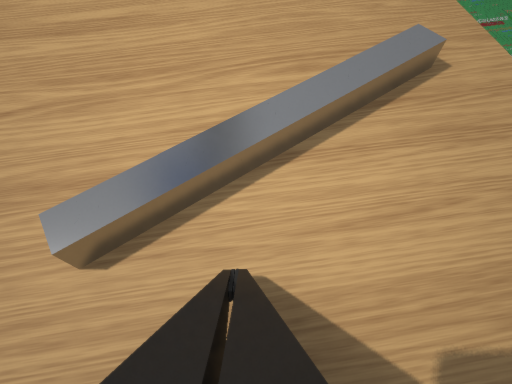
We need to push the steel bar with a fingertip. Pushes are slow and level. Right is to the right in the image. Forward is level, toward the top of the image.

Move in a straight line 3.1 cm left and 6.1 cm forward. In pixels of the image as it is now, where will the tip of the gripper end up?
(179, 155)

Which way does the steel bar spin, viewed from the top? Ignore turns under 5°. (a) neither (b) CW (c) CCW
b
